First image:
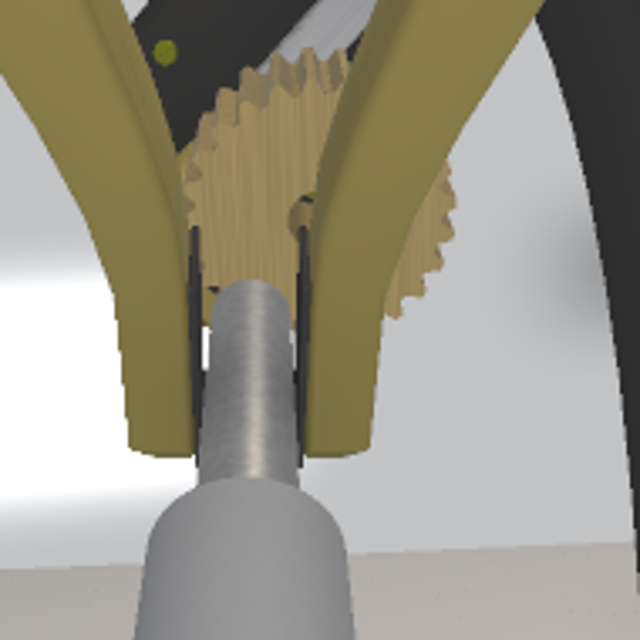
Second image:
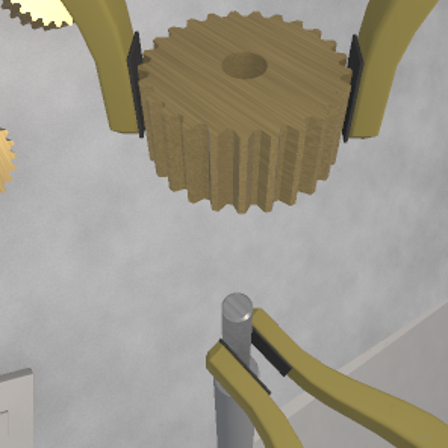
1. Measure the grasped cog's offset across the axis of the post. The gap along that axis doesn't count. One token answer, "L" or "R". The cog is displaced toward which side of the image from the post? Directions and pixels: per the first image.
R
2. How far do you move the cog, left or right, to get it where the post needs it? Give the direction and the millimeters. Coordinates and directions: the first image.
9 mm left
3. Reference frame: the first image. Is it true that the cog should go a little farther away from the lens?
No
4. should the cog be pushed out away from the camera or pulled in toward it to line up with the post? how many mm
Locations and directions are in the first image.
pulled in toward the camera, 8 mm
